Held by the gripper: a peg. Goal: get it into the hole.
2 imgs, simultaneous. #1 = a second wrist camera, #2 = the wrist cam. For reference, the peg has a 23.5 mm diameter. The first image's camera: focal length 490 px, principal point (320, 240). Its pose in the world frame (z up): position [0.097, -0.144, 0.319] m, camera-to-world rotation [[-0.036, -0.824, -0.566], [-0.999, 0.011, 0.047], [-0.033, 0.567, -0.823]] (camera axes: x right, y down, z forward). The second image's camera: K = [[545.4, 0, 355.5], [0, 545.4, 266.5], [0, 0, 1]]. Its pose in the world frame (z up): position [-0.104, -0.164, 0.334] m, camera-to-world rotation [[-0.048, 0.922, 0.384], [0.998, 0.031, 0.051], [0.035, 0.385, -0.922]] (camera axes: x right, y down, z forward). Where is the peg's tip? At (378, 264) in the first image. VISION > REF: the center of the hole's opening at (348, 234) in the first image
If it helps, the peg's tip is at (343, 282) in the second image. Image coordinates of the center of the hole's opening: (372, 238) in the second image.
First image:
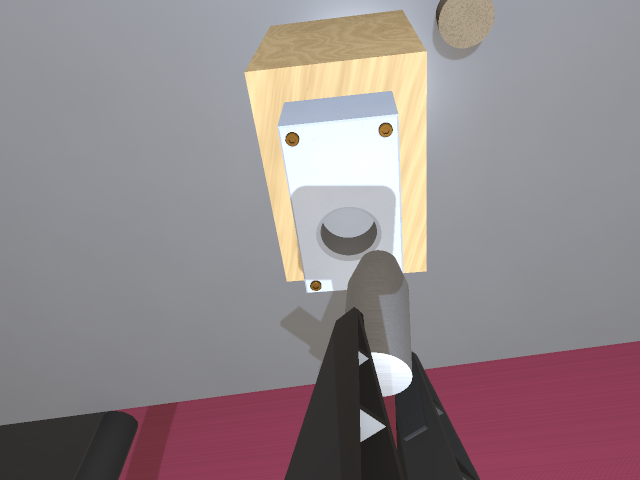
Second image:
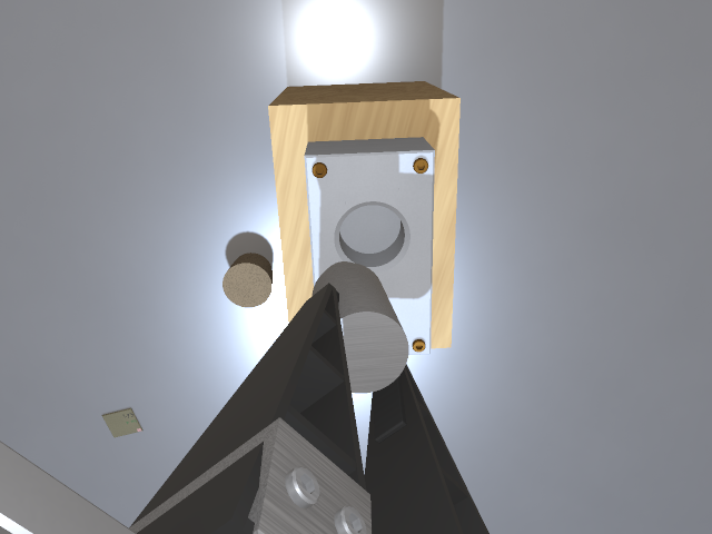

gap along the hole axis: 30.4 mm
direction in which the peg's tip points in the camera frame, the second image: [-0.12, -0.32, 0.94]
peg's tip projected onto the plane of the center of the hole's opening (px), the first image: (374, 224)
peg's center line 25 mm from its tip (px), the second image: (351, 309)
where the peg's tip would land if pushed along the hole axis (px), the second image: (342, 251)
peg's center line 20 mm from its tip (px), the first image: (377, 299)

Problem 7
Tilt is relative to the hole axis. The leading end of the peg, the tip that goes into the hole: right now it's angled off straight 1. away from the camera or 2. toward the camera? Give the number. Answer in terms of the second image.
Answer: 1
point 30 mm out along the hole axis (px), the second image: (377, 267)
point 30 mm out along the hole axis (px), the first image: (349, 275)

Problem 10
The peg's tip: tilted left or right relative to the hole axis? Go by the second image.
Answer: left

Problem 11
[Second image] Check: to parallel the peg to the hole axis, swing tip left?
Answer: no

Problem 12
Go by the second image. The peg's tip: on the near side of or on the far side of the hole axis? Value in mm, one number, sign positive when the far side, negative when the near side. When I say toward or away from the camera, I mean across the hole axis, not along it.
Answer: 4.0

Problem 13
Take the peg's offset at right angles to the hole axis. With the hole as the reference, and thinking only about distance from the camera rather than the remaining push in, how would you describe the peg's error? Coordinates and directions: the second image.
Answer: Further from the camera than the target
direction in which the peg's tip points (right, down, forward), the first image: [0.11, -0.63, 0.77]

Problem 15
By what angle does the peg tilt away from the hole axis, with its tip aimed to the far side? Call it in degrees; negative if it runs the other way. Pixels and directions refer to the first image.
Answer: -4

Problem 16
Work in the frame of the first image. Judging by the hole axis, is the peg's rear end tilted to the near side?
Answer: no
